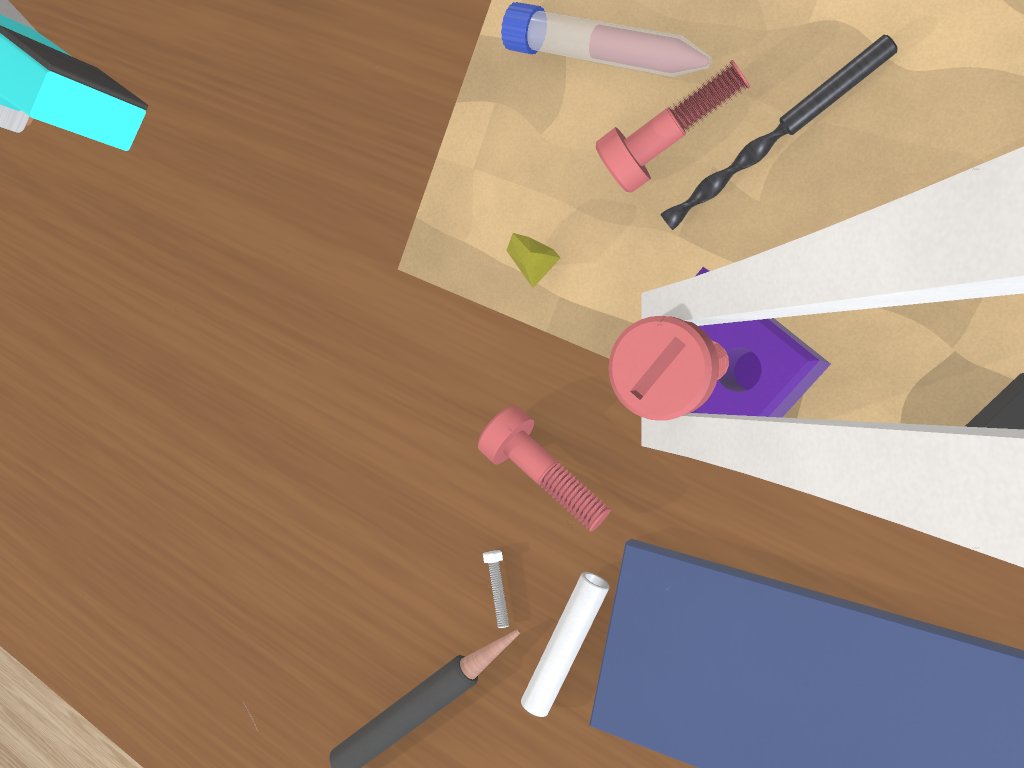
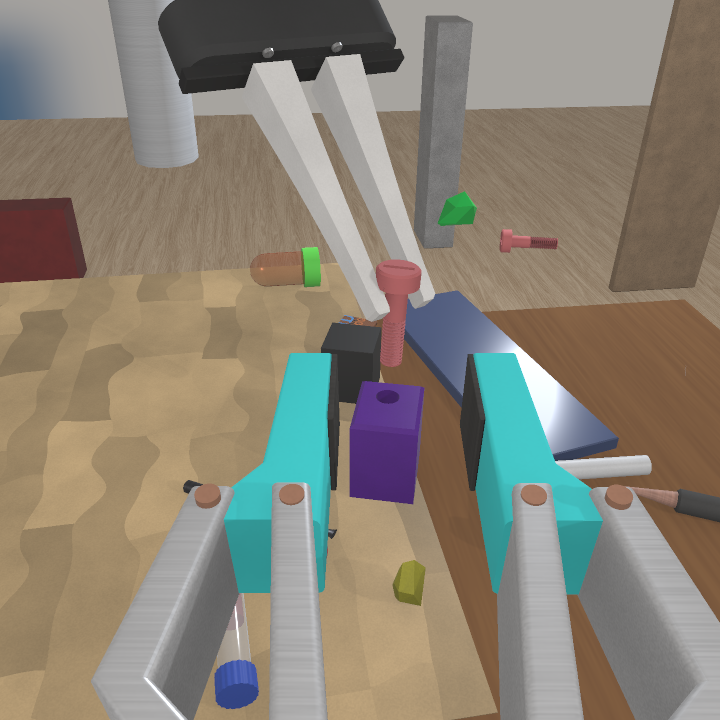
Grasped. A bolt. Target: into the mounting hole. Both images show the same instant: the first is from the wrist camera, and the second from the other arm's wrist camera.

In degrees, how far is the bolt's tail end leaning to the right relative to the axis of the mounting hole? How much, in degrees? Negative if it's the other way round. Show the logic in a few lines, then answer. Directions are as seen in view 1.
Tip at (707, 361)
30 mm back along its center line: (677, 365)
If it were straight, that would be at (676, 357)
The difference has a component of 0.5 px to the right
At about 5.05 px/mm, that's 0.5 / 5.05 = 0.1 mm
Its tail end leans asin(0.1 / 30) = 0° that way
So: 0
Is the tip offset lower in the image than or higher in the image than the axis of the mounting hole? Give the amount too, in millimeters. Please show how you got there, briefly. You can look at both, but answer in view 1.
Tip at (707, 361), mounting hole at (738, 369)
Gap along the axis ≈ 22.0 mm
Pushed straight in, it lands at (724, 363)
Its miss has a component of 6.2 px toward the top of the picture
Scale that way ≈ 3.98 px/mm
Offset = 6.2 / 3.98 = 1.6 mm
So: Higher, 1.6 mm
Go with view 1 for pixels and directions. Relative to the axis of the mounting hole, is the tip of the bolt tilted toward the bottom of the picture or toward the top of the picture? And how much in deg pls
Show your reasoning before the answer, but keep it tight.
Tip at (707, 361)
30 mm back along its center line: (677, 365)
If it were straight, that would be at (676, 357)
The difference has a component of 7.9 px toward the bottom of the picture
At about 5.09 px/mm, that's 7.9 / 5.09 = 1.6 mm
Its tail end leans asin(1.6 / 30) = 3° that way, so its tip points toward the top of the picture
So: Up, 3°
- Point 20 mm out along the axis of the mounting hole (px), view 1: (724, 368)
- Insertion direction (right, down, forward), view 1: [0.41, 0.00, 0.91]
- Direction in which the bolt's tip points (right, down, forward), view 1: [0.41, -0.05, 0.91]
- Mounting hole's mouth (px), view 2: (387, 396)
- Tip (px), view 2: (390, 361)
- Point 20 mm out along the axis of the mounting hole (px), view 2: (389, 360)
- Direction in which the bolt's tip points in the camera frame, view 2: [-0.05, 0.86, 0.51]
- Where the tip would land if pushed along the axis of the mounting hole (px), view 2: (389, 401)
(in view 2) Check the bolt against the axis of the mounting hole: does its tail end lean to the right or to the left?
Right
